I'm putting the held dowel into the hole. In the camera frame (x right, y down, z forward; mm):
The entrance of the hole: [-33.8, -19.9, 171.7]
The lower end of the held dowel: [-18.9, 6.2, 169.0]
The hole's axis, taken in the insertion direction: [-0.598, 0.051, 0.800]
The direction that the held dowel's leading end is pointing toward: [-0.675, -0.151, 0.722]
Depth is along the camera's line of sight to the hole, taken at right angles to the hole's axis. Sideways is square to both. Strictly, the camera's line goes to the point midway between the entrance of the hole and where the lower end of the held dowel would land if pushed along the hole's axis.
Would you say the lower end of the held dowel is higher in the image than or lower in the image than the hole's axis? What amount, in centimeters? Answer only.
Lower, 2.80 cm

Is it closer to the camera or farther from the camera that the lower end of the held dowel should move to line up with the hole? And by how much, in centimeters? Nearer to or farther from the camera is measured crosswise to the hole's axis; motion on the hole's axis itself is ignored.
Closer, 0.54 cm

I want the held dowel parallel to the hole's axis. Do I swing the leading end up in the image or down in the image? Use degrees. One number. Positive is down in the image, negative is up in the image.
13

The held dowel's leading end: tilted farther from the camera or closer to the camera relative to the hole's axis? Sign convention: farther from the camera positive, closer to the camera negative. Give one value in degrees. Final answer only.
-4
